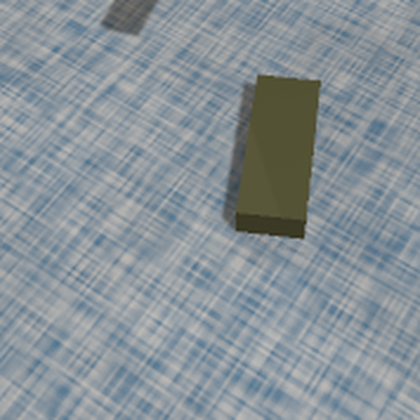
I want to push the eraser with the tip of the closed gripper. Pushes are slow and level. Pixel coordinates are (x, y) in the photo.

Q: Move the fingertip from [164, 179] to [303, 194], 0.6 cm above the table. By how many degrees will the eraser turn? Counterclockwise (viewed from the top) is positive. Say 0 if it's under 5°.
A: 50
